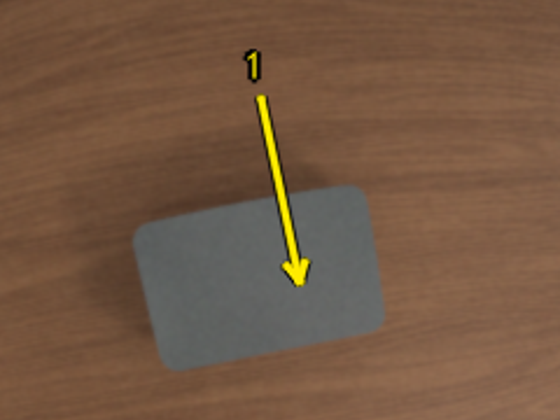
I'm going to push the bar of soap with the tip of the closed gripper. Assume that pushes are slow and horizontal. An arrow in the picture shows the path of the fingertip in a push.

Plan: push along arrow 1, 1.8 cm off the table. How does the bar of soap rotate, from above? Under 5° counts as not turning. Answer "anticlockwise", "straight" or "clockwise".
clockwise

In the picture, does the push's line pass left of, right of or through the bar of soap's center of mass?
Right of it

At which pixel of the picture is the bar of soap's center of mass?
[260, 274]

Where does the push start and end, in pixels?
From [260, 98] to [299, 281]
